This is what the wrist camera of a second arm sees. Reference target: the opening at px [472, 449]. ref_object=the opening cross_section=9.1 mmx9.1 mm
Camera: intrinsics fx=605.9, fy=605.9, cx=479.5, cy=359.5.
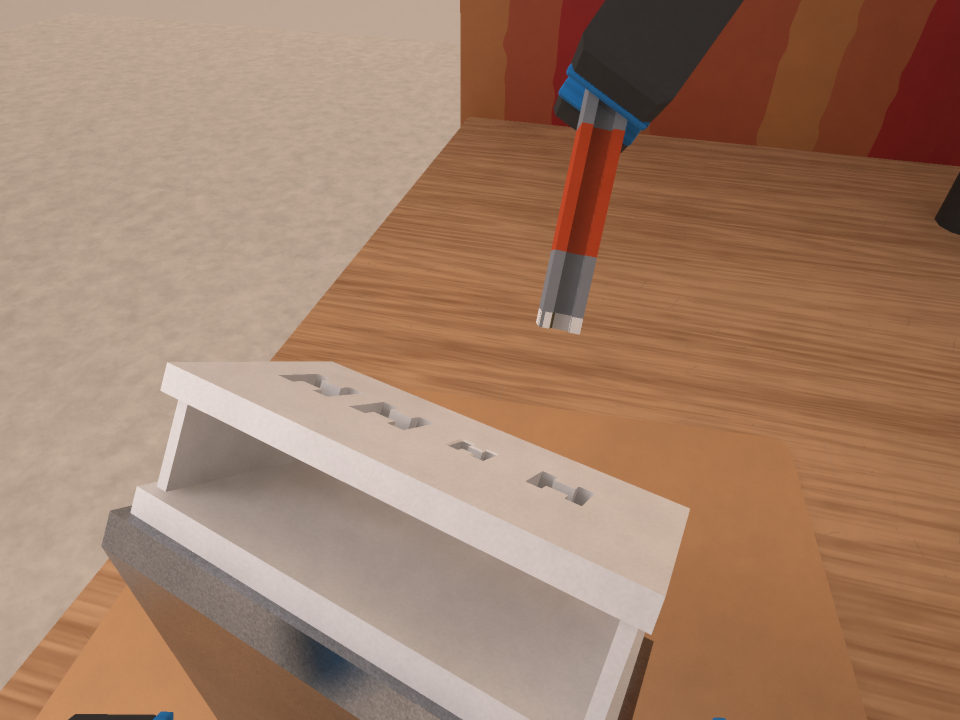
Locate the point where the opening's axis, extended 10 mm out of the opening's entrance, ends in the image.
[485, 408]
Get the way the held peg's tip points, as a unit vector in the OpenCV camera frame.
[-0.19, 0.97, 0.16]
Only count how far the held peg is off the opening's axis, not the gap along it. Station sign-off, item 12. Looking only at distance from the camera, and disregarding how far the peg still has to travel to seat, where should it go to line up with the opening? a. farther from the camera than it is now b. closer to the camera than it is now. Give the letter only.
a
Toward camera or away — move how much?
3.7 mm away from the camera.
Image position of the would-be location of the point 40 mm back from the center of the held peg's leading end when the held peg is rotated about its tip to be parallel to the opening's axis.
[617, 143]
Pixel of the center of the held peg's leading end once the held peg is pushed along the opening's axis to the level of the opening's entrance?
[511, 467]
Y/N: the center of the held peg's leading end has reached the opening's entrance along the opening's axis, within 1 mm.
no
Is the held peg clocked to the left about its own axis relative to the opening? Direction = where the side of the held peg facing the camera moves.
no
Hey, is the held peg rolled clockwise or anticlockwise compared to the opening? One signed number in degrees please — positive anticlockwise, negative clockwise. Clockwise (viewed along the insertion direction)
23
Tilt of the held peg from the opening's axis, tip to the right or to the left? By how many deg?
right, 6 degrees
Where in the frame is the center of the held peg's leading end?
[557, 328]
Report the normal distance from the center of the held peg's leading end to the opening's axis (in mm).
10.3 mm
